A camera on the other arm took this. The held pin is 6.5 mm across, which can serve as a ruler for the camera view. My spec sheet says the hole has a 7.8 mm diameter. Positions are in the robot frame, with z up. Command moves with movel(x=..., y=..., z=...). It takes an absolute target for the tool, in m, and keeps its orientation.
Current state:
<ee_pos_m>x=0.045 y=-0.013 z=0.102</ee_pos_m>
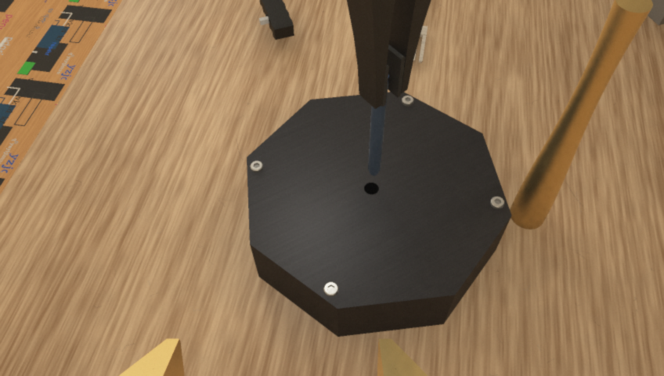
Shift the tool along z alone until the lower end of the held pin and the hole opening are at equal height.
movel(x=0.045, y=-0.013, z=0.093)
